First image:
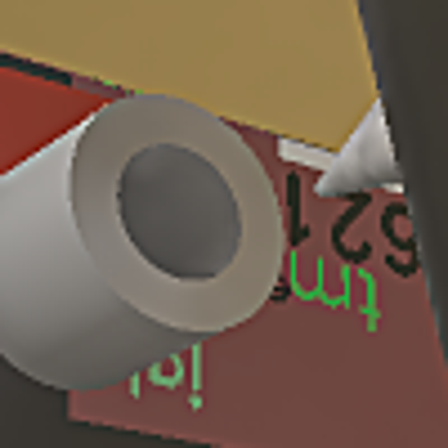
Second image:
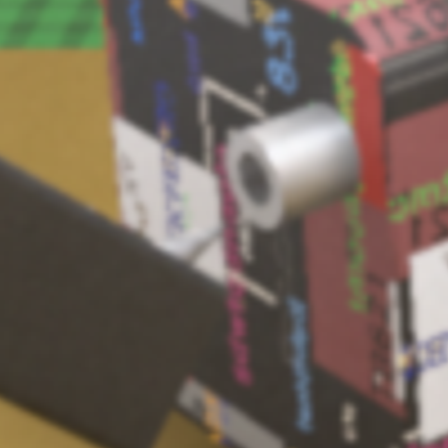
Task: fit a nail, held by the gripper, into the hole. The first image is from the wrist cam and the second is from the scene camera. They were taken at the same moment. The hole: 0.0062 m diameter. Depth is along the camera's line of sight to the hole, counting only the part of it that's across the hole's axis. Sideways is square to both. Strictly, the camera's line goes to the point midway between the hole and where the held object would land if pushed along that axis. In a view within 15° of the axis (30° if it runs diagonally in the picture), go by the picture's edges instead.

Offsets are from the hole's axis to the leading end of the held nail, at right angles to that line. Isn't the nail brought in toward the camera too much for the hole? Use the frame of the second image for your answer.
No
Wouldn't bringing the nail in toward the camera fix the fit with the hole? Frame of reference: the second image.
Yes
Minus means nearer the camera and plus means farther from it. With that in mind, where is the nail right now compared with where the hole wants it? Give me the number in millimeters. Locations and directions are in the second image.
+2 mm
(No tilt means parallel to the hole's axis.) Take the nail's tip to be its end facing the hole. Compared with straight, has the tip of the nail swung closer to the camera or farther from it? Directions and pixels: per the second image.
farther
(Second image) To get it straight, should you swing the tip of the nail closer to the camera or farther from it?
closer
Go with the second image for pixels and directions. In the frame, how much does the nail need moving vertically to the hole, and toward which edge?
4 mm, toward the top edge
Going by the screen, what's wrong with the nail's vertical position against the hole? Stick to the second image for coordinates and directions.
It's low
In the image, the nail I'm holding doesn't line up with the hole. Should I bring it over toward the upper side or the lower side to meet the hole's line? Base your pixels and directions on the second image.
upper
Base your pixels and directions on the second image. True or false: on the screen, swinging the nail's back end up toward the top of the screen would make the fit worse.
False
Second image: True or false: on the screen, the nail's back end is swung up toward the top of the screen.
False
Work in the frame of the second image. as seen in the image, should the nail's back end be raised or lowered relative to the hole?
it should be raised.
